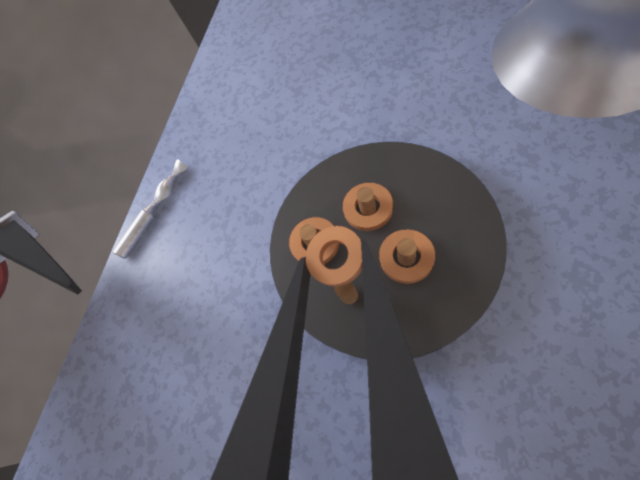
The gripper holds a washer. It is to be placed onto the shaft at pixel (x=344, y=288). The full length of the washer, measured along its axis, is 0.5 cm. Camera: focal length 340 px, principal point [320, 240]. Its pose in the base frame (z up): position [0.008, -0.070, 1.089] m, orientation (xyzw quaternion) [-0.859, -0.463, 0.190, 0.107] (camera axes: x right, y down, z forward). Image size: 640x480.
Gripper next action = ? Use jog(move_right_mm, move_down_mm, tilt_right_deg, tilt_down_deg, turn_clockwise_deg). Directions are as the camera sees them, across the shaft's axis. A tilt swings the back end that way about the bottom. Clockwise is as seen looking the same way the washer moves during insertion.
jog(1.7, 13.3, 8, -3, 0)
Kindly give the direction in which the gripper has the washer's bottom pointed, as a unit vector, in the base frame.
[0.02, 0.14, -0.99]
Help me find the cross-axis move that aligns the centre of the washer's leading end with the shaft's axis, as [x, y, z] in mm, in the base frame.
[12.3, -5.4, 0.0]
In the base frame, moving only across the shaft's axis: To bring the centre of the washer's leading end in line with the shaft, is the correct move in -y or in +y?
-y
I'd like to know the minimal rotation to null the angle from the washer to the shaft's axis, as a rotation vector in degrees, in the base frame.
[-8, 1, 0]
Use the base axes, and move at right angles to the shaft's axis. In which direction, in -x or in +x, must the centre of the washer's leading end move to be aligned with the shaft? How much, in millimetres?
+x, 12.3 mm
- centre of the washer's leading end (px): [337, 257]
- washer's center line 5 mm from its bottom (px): [333, 254]
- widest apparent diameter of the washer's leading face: 58 px
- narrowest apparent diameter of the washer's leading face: 54 px
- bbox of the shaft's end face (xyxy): [334, 278, 353, 297]
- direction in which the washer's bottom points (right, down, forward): [0.35, 0.29, 0.89]
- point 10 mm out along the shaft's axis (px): [340, 283]
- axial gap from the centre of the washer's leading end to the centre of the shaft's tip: 8.2 mm
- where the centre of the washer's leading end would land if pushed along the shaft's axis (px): [339, 262]
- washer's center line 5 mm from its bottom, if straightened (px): [335, 254]
